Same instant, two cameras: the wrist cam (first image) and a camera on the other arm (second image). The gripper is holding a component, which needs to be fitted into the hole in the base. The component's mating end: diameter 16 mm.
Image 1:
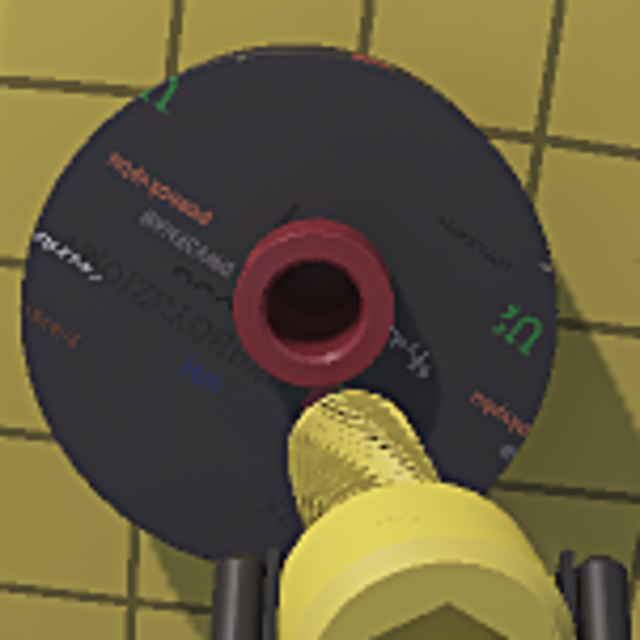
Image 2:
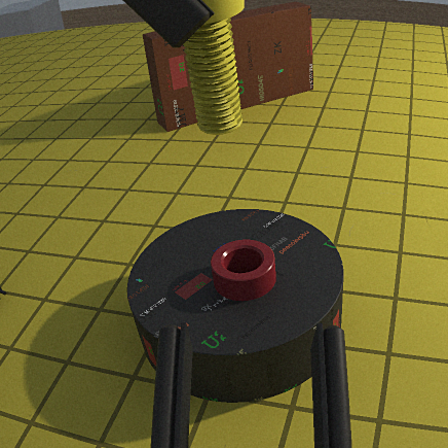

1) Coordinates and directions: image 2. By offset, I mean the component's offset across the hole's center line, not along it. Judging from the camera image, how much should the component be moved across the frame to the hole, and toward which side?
2.2 mm toward the right

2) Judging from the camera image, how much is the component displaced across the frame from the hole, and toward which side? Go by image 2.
2.2 mm toward the left

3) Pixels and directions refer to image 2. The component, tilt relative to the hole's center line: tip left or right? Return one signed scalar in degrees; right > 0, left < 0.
+1

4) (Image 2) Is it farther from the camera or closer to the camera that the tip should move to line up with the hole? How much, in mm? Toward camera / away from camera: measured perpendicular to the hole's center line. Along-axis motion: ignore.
farther, 5.6 mm

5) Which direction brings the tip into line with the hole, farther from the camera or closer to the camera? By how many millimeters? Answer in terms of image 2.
farther, 5.6 mm

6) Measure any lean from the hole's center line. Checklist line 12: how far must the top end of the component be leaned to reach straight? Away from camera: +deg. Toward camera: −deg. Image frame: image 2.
7°

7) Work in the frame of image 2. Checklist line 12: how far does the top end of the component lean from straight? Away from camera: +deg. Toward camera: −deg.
-7°
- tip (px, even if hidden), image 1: (351, 451)
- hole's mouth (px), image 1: (314, 311)
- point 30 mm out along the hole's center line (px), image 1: (309, 361)
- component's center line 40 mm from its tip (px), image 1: (406, 597)
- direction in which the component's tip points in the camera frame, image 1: [-0.19, -0.33, 0.92]
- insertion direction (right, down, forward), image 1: [-0.07, -0.34, 0.94]
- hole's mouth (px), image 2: (242, 258)
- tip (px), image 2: (220, 123)
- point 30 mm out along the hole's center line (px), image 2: (235, 199)
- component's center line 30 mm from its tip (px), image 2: (208, 44)
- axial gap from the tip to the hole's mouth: 65.7 mm
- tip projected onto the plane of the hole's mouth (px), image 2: (238, 267)
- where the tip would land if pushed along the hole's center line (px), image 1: (349, 315)
